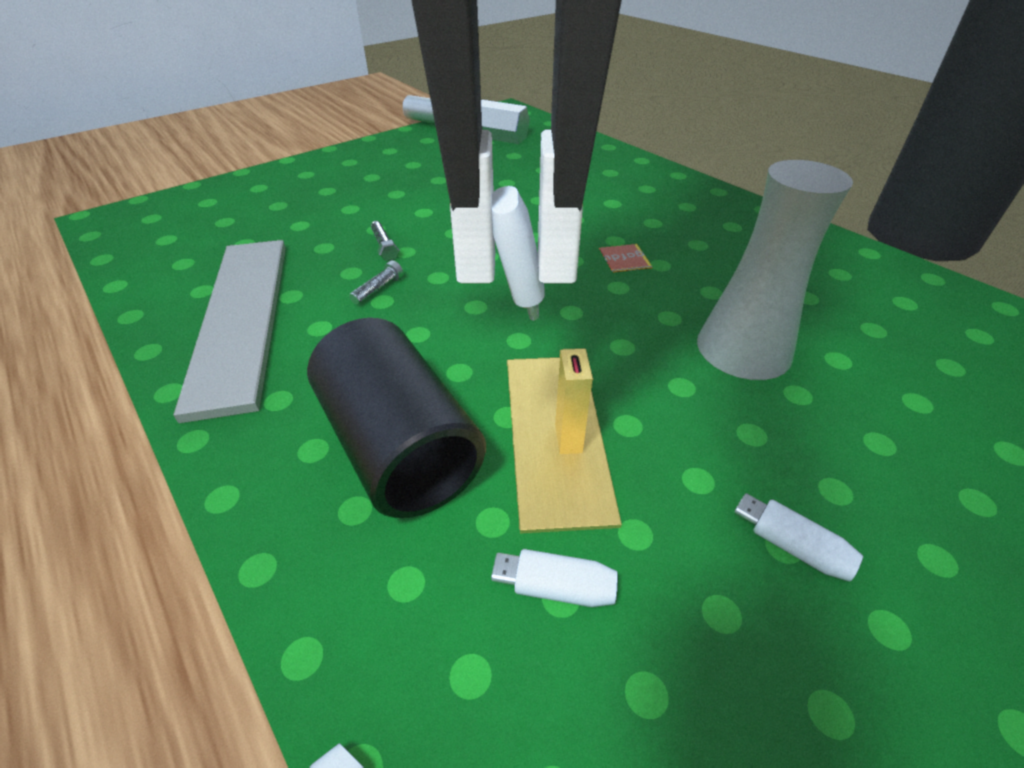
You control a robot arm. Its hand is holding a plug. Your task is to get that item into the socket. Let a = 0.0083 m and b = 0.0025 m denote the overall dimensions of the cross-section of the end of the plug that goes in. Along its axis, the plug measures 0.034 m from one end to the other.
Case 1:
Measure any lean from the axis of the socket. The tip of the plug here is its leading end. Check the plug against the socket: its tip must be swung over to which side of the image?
Left

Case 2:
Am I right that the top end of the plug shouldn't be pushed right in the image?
No

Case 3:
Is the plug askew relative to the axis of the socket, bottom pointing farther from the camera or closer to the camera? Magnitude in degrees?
12° farther

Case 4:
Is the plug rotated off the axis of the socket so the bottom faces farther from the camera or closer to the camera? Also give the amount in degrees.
12° farther

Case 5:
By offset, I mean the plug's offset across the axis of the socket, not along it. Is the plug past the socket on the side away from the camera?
No
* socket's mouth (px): (576, 363)
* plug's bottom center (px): (534, 308)
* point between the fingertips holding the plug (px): (516, 267)
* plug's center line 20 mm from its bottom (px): (518, 250)
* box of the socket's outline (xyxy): [570, 354, 581, 373]
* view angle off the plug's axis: 43°
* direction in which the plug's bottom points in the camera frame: [0.20, 0.56, 0.80]
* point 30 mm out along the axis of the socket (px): (584, 281)
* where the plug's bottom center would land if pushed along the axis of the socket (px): (531, 386)
